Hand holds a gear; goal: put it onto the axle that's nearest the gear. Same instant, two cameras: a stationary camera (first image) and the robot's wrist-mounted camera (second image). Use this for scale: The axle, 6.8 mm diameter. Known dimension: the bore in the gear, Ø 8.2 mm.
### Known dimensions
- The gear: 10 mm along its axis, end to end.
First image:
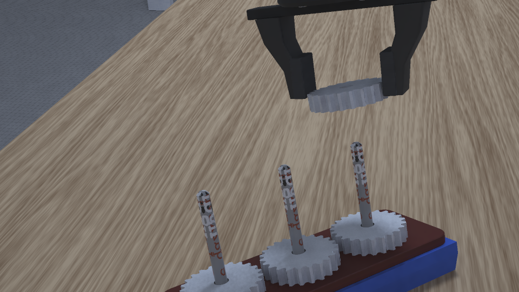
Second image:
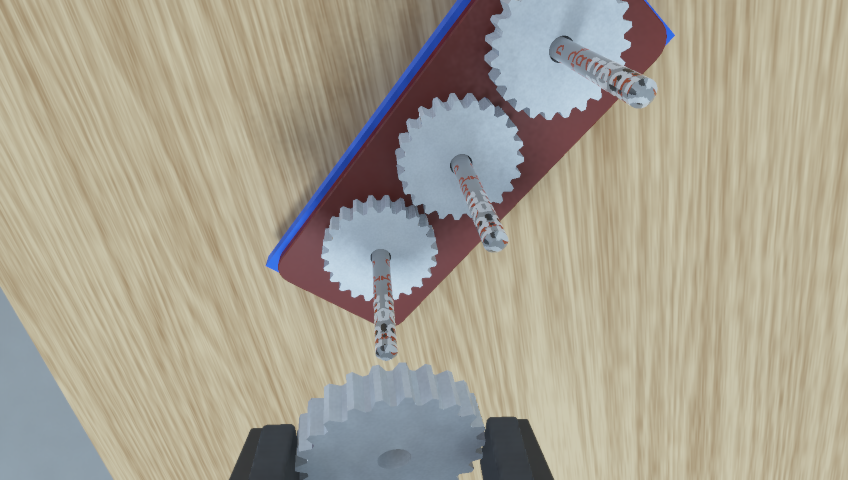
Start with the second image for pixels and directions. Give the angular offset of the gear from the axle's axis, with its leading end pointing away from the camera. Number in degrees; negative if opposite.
-1.4
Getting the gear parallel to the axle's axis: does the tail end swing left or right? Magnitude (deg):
Left, 3.1°
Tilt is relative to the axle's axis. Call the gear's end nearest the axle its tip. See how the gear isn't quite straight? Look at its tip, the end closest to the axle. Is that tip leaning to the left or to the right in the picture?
Left
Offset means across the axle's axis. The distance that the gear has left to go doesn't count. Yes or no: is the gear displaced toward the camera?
Yes
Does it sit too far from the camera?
No.
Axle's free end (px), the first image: [355, 142]
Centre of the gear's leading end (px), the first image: [349, 102]
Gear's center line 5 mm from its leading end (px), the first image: [347, 94]
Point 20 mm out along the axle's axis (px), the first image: [350, 109]
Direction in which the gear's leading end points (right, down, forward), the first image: [0.21, 0.96, 0.20]
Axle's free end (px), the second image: [386, 356]
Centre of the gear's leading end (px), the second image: [390, 423]
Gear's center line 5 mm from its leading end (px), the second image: [392, 441]
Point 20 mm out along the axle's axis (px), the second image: [390, 413]
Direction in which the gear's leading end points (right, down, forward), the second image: [-0.17, -0.56, 0.81]
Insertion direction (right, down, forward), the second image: [-0.11, -0.54, 0.83]
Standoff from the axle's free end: 24.1 mm
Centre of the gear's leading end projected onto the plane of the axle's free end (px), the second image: [385, 352]
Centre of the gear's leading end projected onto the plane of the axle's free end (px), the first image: [355, 143]
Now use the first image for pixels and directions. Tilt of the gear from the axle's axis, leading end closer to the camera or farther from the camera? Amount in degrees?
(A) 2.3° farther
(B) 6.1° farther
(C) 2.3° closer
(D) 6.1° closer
C
